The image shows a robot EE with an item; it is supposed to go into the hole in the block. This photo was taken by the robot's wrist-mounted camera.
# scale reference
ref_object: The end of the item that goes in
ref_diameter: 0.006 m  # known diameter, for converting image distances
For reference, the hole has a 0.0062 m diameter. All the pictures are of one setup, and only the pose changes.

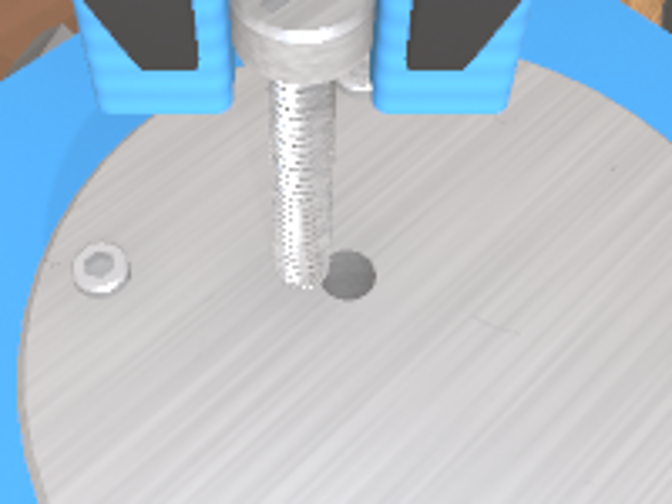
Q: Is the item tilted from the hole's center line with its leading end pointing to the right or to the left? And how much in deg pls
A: 0°
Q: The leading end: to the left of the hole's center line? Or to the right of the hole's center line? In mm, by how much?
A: left, 4.9 mm

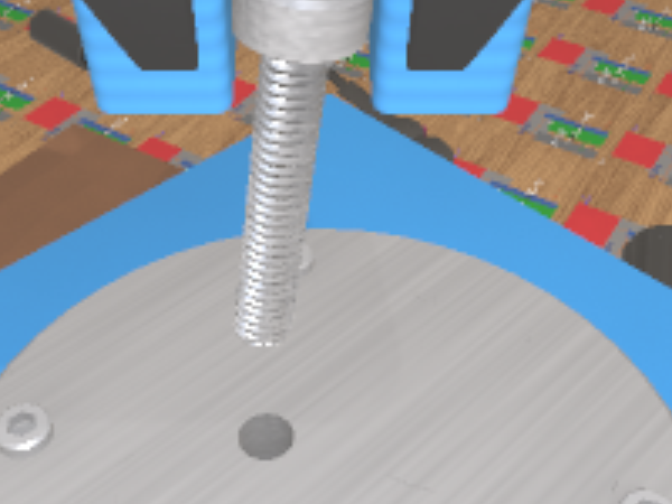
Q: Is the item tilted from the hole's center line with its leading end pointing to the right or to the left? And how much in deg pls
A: left, 6°
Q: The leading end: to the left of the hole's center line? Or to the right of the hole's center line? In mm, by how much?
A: right, 0.1 mm
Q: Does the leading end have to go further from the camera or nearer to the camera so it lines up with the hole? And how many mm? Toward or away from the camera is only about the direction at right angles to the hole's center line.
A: nearer, 1.2 mm
